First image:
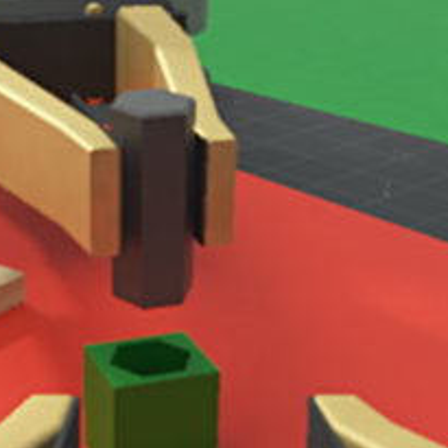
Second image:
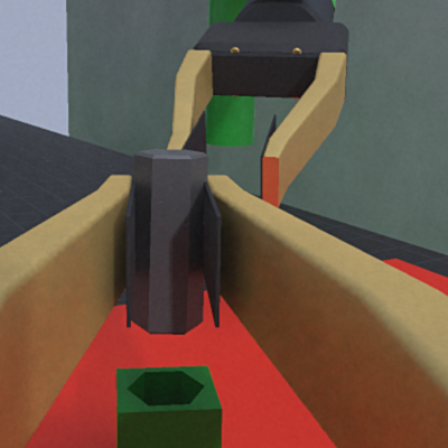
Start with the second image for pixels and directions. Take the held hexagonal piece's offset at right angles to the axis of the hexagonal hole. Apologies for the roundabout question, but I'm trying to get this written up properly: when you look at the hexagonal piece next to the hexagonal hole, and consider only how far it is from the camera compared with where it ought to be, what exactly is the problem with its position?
It's too far from the camera
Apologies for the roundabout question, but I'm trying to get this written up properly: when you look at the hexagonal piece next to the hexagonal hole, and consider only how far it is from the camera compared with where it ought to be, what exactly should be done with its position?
Move it closer to the camera
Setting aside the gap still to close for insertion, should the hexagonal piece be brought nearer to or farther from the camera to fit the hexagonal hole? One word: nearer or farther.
nearer
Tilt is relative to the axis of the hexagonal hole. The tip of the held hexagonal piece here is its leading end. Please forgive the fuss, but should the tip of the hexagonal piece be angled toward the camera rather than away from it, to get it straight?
No
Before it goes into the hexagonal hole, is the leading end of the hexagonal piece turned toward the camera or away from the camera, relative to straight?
toward
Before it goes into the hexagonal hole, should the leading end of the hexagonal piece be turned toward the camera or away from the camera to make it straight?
away
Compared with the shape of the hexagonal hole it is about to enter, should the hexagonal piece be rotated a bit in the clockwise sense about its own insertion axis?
No
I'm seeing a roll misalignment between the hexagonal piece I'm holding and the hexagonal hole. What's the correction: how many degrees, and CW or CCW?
4° CCW
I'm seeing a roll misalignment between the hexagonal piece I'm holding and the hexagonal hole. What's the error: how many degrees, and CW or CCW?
4° CW
